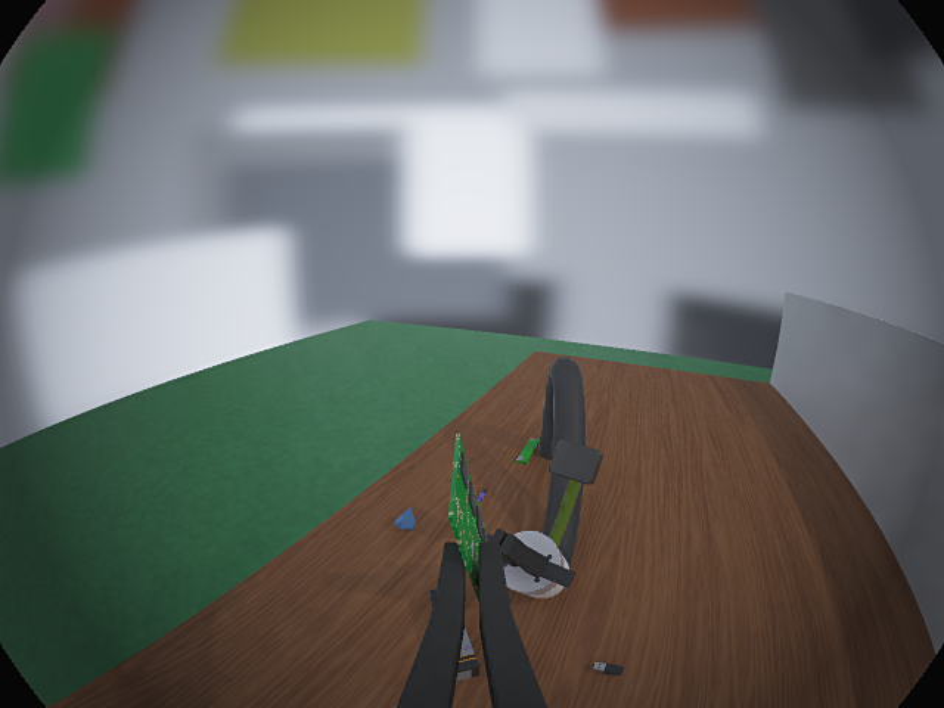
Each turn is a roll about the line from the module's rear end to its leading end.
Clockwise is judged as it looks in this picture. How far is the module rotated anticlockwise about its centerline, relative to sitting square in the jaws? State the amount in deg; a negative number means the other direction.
13

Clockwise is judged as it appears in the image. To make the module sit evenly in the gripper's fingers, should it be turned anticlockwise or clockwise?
Clockwise

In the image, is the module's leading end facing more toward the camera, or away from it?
Away

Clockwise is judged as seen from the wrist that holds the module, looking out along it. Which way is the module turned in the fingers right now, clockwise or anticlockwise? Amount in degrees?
Anticlockwise, 13 degrees

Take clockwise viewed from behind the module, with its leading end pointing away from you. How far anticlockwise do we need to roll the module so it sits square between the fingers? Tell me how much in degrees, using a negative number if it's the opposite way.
-13
